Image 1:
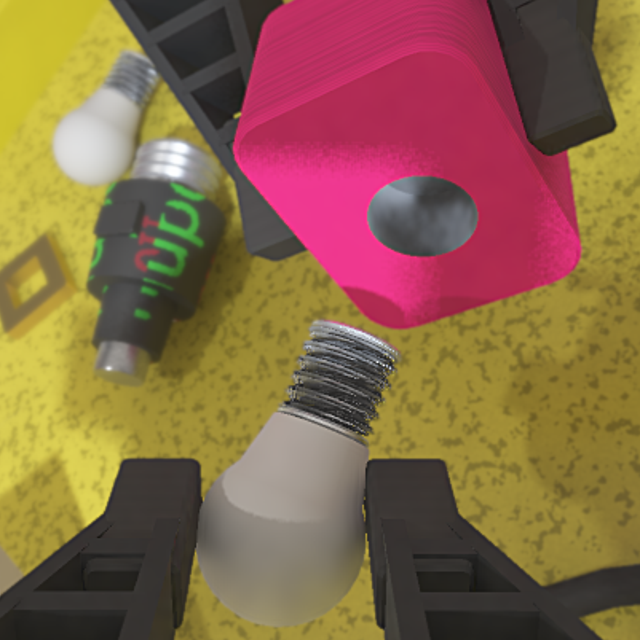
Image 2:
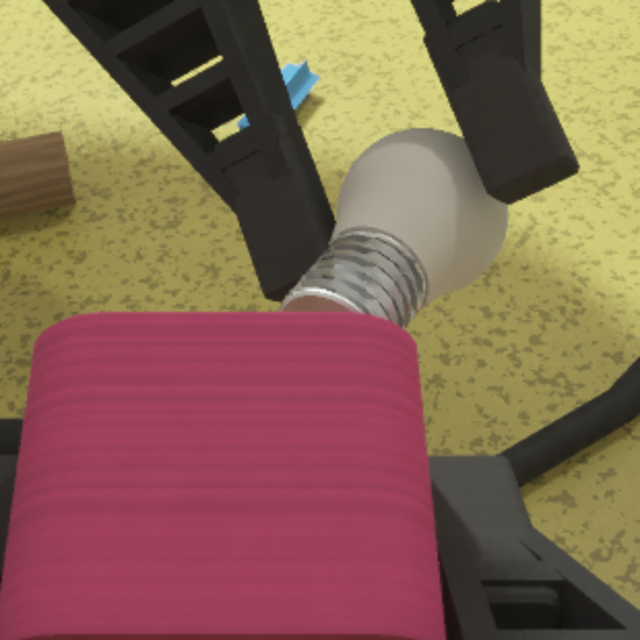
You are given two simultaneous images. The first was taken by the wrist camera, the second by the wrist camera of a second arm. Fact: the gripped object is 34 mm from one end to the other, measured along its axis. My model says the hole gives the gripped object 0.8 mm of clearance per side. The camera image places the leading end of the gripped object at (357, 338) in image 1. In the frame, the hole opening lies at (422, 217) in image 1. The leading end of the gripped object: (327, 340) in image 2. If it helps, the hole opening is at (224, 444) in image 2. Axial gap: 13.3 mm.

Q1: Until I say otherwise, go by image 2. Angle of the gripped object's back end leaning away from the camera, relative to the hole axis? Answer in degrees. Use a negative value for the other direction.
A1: 16
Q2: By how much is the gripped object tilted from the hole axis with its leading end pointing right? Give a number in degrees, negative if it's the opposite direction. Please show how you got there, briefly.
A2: Leading end at (327, 340)
30 mm back along its center line: (439, 189)
If it were straight, that would be at (317, 120)
The difference has a component of 123.0 px right
At about 8.58 px/mm, that's 123.0 / 8.58 = 14.3 mm
Its back end leans asin(14.3 / 30) = 28° that way, so its leading end points left
So: -28
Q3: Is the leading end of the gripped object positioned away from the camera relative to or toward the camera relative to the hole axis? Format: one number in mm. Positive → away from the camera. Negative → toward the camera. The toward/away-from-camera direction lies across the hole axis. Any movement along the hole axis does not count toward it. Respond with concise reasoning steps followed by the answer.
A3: Image 2: leading end at (327, 340), hole at (224, 444)
Image 1: leading end at (357, 338), hole at (422, 217)
Let g be the gap along the axis, d the offset away from image 2's camera, and s the offset to the right in image 2
s ≈ 10.0 mm
In image 2 it looks 10.4 mm out along the axis: 0.88 g - 0.47 d + 0.02 s = 10.4
In image 1 it looks 14.6 mm out along the axis: 0.67 g + 0.66 d + 0.34 s = 14.6
Solving: g = 13.4 mm, d = 3.4 mm
So: 3.4
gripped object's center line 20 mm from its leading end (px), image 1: (296, 497)
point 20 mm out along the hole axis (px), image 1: (418, 341)
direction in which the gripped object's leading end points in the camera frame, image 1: [0.37, -0.90, 0.25]
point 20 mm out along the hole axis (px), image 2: (227, 267)
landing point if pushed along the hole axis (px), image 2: (332, 460)
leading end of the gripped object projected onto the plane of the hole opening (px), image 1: (364, 260)
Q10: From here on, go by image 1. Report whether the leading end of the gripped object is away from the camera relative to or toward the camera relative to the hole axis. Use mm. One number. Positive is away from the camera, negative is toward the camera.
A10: 7.9
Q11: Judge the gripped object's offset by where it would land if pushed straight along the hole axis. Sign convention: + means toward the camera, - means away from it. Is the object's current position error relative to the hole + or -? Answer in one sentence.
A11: The error is -.
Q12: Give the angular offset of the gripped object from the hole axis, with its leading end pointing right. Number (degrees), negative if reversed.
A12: 17
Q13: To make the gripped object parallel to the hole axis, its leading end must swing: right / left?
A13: left
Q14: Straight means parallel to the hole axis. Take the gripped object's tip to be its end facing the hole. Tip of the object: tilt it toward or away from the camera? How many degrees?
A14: Away, 28°
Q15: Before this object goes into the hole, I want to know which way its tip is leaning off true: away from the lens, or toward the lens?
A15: Toward the lens
